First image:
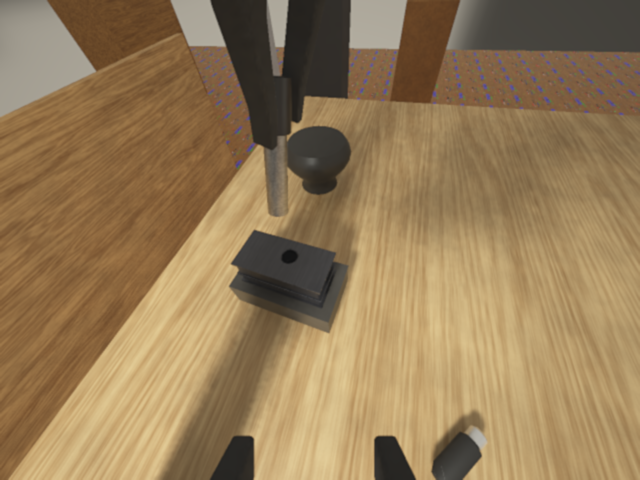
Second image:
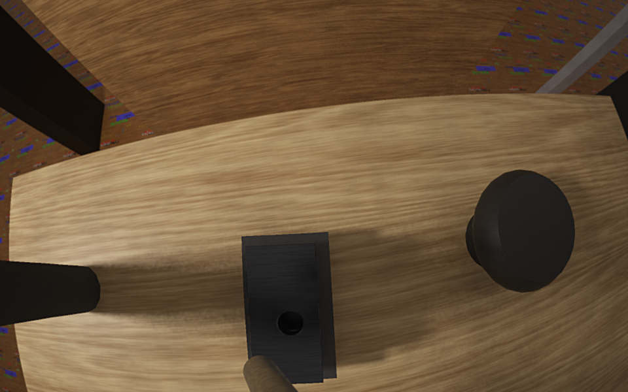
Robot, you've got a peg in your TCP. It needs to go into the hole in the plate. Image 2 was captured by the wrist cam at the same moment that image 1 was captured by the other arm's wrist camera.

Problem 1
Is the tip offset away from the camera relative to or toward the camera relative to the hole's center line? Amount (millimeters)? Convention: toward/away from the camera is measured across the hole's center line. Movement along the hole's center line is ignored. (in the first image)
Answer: 12.1 mm toward
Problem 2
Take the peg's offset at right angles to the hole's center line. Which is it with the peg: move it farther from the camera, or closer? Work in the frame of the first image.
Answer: Move it farther from the camera, 12.1 mm.
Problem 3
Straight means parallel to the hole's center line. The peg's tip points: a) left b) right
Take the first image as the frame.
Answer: a
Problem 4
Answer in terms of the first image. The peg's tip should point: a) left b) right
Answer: b
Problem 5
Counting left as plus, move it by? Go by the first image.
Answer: 1.5 mm
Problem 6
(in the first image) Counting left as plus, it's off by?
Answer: -1.5 mm
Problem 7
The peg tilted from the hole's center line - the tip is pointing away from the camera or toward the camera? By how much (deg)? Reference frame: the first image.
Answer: 15.1° toward
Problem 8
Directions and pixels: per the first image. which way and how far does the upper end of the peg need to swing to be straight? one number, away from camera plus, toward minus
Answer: -15.1°
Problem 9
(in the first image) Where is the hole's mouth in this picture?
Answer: [289, 255]
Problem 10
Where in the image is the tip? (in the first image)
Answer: [278, 211]
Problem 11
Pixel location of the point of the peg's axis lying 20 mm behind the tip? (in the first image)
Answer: [277, 187]
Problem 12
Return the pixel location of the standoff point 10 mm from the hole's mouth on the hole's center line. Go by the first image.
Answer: [287, 250]
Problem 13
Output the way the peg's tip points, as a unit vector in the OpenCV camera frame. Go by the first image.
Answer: [-0.06, 0.81, 0.58]
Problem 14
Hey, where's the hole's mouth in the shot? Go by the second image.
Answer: [290, 323]
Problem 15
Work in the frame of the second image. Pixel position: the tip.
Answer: [259, 371]
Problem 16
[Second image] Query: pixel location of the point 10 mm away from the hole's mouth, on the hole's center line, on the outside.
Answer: [289, 326]
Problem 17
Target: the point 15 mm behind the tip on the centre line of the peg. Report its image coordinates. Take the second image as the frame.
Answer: [266, 381]
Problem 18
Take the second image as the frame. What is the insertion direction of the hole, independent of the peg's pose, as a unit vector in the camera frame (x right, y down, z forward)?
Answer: [0.00, 0.23, 0.97]
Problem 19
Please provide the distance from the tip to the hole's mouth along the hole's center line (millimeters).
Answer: 79.5
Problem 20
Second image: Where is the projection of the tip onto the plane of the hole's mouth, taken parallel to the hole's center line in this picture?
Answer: [278, 335]
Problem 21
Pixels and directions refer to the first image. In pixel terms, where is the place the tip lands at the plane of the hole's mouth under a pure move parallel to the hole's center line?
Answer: [293, 264]
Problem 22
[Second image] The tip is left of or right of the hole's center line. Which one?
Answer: left
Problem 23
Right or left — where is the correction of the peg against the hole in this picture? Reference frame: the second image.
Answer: Right
